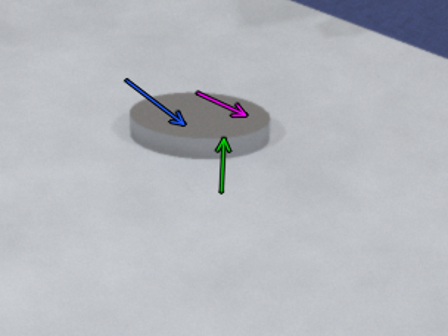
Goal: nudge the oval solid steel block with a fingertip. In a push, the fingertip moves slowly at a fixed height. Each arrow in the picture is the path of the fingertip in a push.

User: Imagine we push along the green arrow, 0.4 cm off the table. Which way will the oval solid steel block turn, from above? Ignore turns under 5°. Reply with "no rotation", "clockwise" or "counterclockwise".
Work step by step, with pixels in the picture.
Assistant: The push goes from [221, 191] to [223, 138].
In the picture, it goes mostly up.
The center of mass is at [199, 125].
The push's line passes right of the center of mass.
Pushing up, right of the center of mass, turns it counterclockwise.
Answer: counterclockwise
